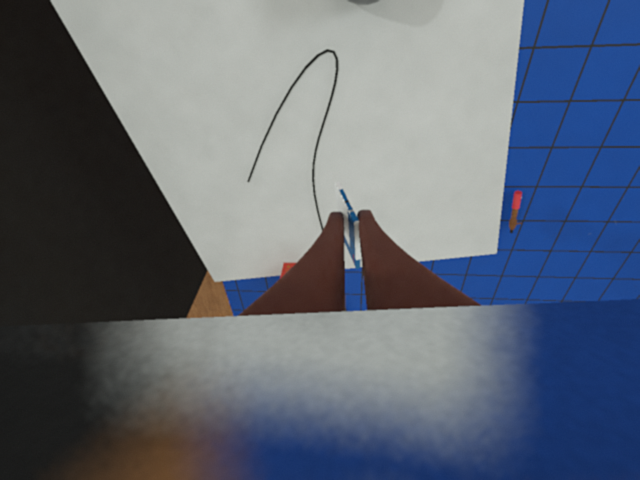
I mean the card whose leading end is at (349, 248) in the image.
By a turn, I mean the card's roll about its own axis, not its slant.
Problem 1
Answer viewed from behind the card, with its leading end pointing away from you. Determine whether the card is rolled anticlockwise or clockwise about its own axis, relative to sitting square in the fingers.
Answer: anticlockwise
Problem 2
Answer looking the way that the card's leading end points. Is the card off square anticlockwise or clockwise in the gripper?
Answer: anticlockwise
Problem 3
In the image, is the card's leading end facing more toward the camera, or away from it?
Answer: away
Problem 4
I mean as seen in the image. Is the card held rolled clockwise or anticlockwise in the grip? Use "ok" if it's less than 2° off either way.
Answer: anticlockwise
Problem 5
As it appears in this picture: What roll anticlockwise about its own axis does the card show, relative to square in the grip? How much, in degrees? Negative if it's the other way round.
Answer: +17
